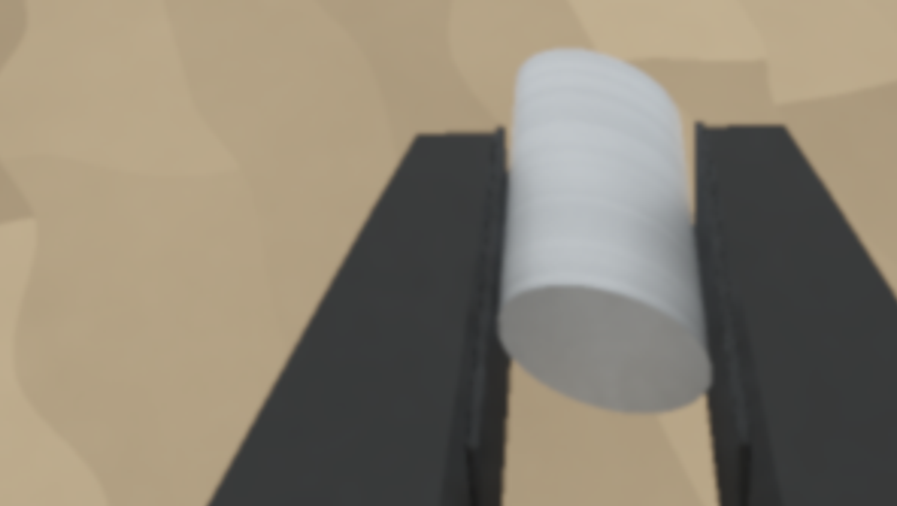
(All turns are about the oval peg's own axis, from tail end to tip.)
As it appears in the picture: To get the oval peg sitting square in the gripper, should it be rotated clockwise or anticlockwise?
Anticlockwise

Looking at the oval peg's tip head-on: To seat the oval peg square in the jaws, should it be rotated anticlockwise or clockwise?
Clockwise

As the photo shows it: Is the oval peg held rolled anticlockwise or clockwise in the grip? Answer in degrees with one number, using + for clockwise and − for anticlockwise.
30.2

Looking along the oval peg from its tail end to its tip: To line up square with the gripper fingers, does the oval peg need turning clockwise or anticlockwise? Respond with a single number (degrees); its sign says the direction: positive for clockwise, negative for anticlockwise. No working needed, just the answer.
-30.2
